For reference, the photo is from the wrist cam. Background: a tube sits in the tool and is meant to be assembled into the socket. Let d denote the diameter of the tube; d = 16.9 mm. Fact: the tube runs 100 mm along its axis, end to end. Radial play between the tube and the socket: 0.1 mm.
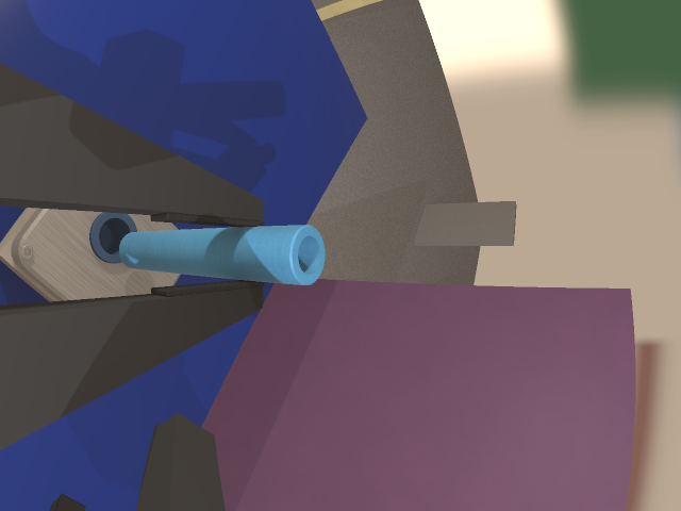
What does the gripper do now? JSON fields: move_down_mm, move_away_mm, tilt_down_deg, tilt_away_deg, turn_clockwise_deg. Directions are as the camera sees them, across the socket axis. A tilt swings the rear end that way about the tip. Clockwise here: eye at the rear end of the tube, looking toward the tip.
{"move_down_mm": -6.7, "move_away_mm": -7.4, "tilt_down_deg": -1, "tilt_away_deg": -3, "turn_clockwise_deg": 0}
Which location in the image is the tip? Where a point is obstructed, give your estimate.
(134, 250)
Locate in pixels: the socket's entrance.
(115, 236)
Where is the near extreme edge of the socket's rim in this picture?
(99, 236)
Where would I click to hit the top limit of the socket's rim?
(115, 217)
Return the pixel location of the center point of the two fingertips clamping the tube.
(255, 253)
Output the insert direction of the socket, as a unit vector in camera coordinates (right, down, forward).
[-0.86, 0.00, 0.52]
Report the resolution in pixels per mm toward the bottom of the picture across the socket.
2.2
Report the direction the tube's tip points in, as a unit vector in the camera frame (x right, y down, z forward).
[-0.88, -0.01, 0.48]
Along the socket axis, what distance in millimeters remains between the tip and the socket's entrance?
6.3 mm
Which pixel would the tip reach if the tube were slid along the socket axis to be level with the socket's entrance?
(129, 250)
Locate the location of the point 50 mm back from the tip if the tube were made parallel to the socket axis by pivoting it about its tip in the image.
(192, 250)
